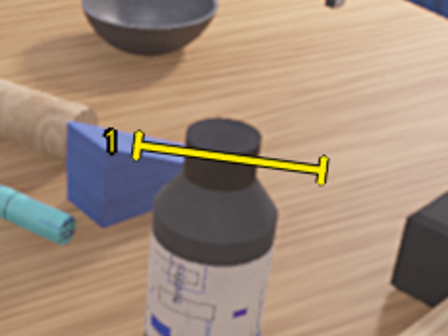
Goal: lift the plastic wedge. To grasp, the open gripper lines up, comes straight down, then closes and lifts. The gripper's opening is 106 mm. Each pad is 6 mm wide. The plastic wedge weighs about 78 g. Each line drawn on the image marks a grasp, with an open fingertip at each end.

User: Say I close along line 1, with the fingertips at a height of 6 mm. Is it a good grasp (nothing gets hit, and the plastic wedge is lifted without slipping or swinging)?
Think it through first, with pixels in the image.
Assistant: Open fingertips: (137, 145) and (322, 170)
Way in: clear.
The fingers overlap it by 6 mm from their tips.
They only catch its edge, so the first finger pushes it aside.
Answer: No.
